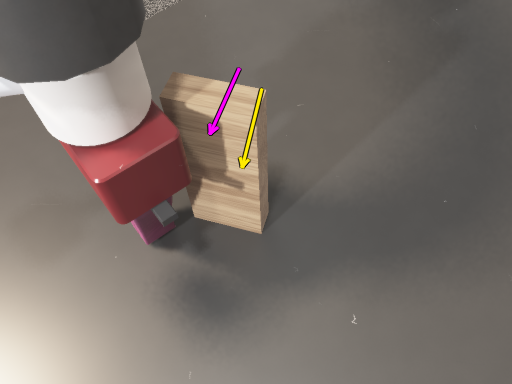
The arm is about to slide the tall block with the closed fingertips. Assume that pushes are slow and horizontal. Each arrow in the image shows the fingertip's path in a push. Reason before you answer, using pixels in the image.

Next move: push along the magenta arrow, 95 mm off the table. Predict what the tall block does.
Center of mass: (223, 165)
Path: (239, 69) to (210, 133)
The push is 95 mm up, and the edge of the base is 9 mm past the center of mass.
Tipping takes table friction over about 0.1, and most tables have more.
Answer: It starts to tip over.
